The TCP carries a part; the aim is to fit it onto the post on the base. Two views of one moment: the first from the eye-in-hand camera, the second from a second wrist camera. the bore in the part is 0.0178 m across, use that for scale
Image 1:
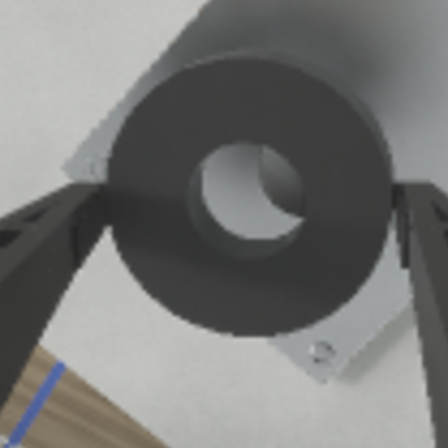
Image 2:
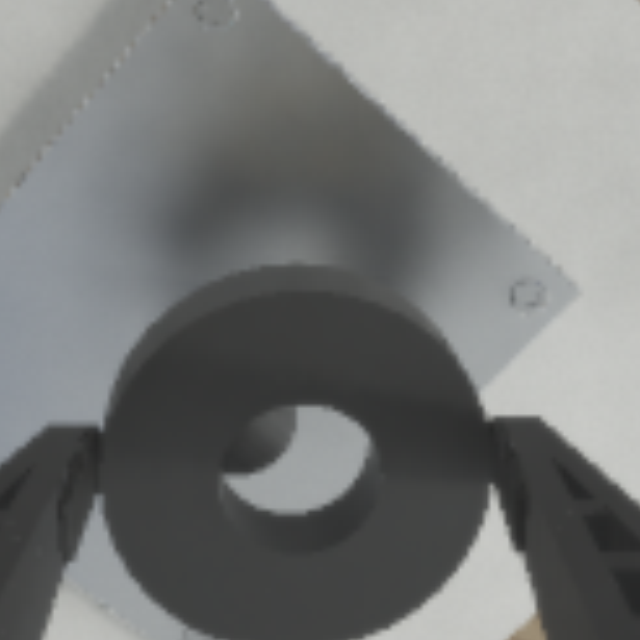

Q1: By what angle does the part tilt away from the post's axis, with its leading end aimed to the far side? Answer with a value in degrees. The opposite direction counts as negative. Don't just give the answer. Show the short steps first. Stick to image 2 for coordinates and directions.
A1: Leading end at (292, 443)
10 mm back along its center line: (300, 478)
If it were straight, that would be at (291, 476)
The difference has a component of 1.4 px to the far side
At about 8.45 px/mm, that's 1.4 / 8.45 = 0.2 mm
Its back end leans asin(0.2 / 10) = 1° that way, so its leading end points to the near side
Answer: -1
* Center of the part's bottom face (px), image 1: (257, 185)
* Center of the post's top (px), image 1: (306, 171)
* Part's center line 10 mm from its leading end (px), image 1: (247, 200)
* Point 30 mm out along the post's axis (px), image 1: (301, 224)
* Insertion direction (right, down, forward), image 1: [0.00, -0.27, 0.96]
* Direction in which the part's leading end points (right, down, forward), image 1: [0.10, -0.24, 0.97]
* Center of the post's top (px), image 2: (231, 416)
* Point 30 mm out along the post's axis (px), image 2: (216, 518)
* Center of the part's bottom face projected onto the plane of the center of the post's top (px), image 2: (293, 416)
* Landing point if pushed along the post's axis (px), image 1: (261, 171)
